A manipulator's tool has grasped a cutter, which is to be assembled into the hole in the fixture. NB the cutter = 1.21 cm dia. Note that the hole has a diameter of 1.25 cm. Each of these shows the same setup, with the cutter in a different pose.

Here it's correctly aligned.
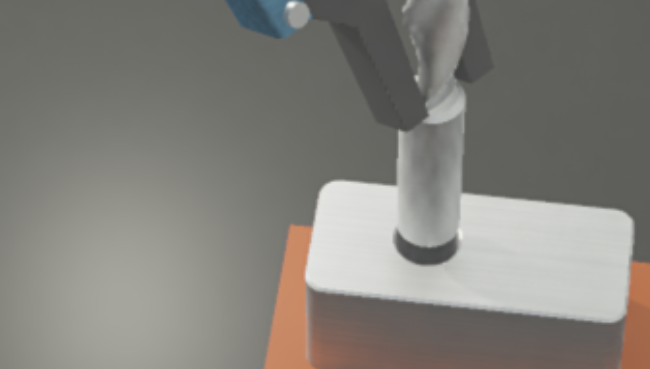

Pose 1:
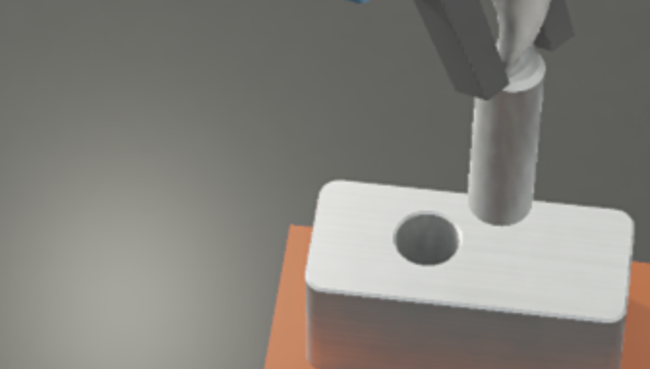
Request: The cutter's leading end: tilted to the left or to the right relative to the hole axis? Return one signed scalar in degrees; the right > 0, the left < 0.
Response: -1

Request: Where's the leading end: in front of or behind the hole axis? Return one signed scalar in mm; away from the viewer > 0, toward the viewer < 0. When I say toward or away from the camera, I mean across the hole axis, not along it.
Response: -5.4
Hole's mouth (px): [427, 238]

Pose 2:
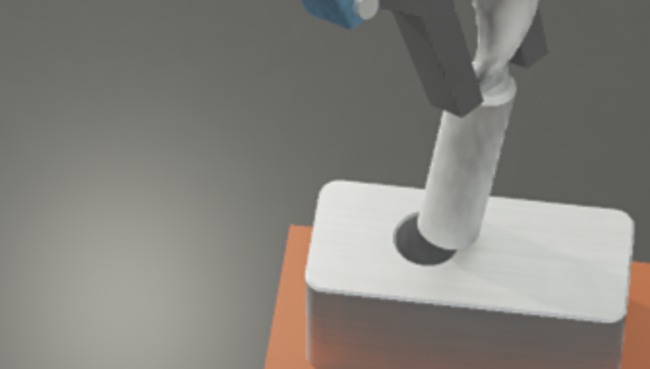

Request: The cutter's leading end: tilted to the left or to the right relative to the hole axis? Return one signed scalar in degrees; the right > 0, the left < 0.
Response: -8

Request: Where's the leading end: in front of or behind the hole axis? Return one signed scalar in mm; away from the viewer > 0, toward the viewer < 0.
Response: +1.0
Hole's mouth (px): [427, 238]

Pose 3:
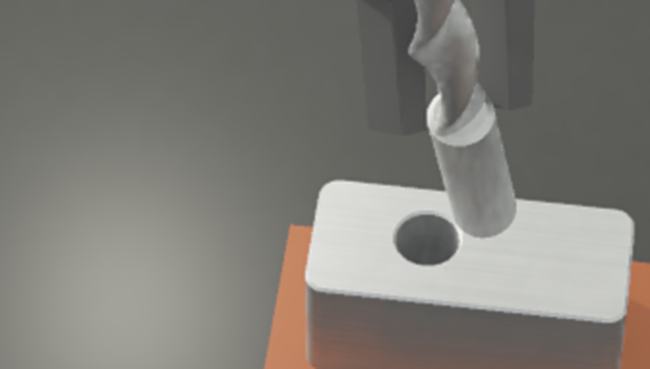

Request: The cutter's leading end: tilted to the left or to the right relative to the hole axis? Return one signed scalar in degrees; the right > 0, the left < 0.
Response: +8

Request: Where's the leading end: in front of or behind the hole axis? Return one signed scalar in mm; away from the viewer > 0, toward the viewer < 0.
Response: -5.1
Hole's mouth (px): [427, 238]

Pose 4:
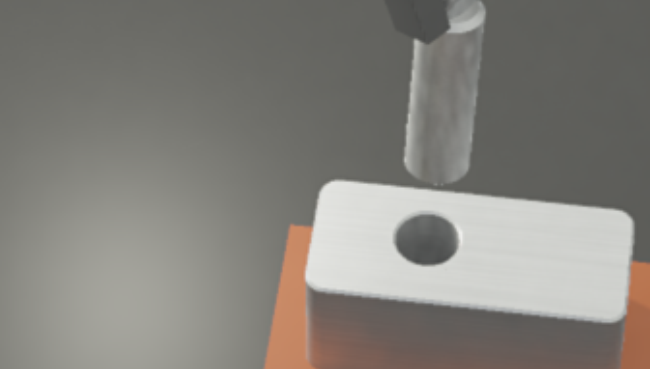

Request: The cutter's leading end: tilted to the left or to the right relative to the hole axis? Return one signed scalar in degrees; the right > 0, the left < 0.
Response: -3

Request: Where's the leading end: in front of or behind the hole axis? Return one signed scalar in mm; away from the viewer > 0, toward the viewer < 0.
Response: -1.0
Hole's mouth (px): [427, 238]

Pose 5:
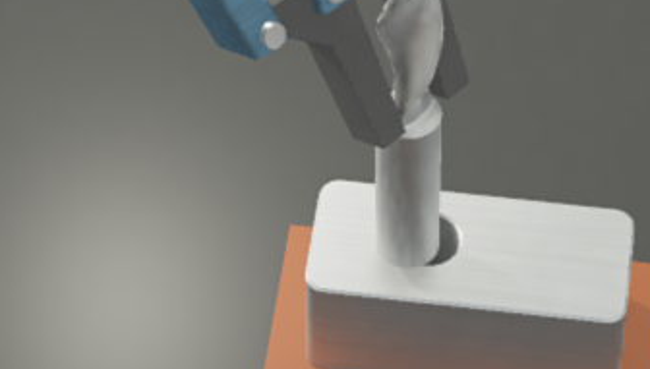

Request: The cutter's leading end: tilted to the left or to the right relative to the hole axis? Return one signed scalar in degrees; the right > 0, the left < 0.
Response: +1

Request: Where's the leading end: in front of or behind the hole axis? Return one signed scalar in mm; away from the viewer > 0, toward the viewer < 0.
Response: -3.8
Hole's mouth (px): [427, 238]

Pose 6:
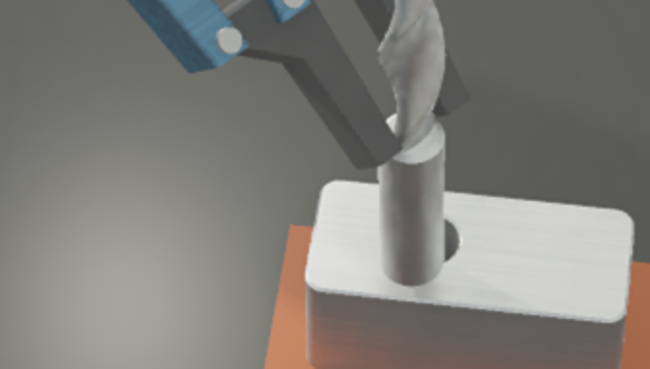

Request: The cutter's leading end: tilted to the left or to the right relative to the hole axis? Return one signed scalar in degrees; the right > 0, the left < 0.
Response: +1

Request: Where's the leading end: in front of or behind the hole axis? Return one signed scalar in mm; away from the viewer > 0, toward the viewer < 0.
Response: -8.6
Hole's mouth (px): [427, 238]
